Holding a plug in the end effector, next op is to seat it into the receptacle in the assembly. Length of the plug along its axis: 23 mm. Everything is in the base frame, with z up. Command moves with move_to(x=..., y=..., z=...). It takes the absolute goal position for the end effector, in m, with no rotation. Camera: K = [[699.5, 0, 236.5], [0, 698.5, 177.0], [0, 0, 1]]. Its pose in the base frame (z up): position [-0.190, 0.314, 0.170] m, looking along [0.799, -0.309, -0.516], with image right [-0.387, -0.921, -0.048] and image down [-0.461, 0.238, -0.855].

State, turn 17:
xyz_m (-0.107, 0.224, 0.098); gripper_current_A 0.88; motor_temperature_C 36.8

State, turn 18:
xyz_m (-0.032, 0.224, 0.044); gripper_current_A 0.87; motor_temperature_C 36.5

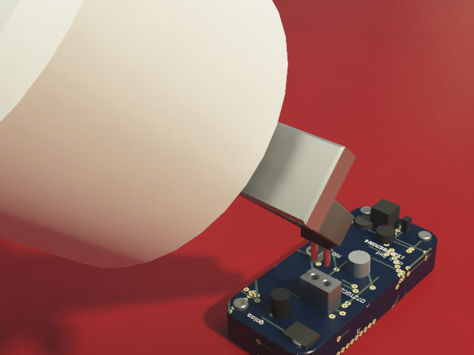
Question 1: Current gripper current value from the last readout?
0.87 A
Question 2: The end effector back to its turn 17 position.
move_to(x=-0.107, y=0.224, z=0.098)
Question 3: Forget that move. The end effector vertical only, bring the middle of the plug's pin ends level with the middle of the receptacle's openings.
move_to(x=-0.032, y=0.224, z=0.036)
